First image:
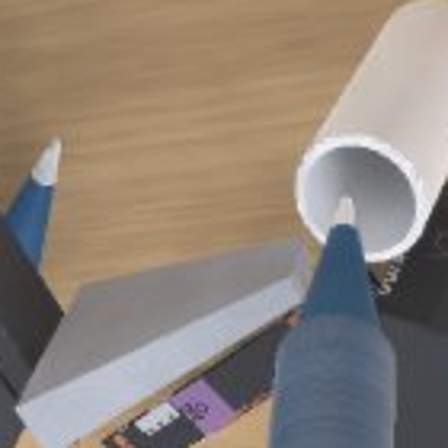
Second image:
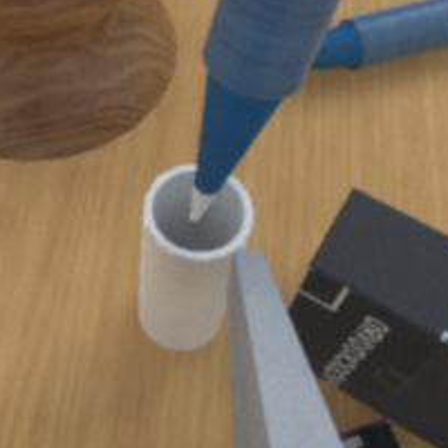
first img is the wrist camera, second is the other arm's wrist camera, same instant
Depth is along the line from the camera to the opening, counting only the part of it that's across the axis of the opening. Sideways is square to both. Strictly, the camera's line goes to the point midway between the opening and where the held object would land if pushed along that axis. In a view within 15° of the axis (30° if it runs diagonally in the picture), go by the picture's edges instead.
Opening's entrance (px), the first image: [359, 201]
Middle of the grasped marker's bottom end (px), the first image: [346, 200]
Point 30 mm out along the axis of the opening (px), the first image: [310, 294]
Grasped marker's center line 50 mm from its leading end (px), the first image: [334, 394]
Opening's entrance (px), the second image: [198, 210]
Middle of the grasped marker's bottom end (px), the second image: [194, 217]
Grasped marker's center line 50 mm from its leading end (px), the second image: [266, 30]
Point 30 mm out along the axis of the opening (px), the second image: [212, 130]
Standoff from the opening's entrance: 0.3 mm
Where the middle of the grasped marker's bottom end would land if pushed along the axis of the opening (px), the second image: [194, 218]
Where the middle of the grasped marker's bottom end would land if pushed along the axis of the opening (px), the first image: [346, 199]

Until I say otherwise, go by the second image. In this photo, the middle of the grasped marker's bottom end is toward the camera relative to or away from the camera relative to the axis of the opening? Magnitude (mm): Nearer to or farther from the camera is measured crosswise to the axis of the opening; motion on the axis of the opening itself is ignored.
Toward, 2.2 mm

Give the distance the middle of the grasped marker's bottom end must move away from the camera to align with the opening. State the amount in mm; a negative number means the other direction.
2.2

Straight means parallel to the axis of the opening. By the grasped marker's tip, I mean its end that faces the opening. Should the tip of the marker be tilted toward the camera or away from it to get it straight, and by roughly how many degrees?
Away from the camera, 12°

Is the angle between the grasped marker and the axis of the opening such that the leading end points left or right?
Left

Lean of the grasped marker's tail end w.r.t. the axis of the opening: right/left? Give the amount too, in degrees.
Right, 7 deg

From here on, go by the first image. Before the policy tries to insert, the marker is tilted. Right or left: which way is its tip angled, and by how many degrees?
Left, 14 degrees

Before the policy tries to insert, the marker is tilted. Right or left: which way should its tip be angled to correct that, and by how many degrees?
Right, 14 degrees
